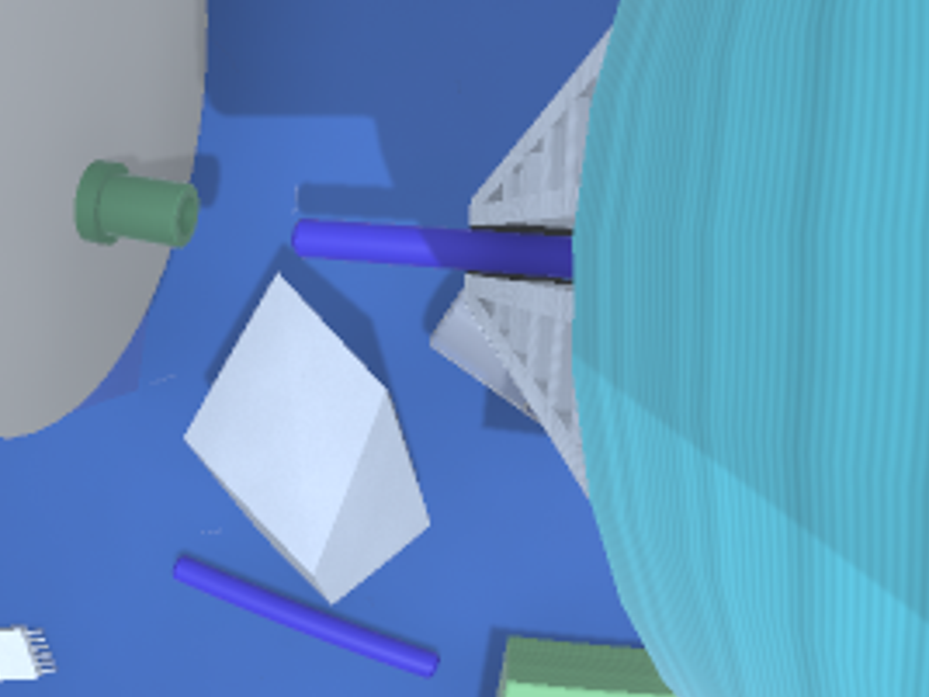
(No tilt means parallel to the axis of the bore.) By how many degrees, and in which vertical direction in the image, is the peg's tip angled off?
5° down
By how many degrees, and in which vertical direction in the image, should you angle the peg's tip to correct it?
5° up
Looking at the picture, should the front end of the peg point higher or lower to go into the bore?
higher
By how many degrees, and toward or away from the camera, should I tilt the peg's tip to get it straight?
4 degrees, toward the camera.
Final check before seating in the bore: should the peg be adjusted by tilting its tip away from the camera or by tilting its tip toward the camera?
It should be adjusted by tilting its tip 4° toward the camera.
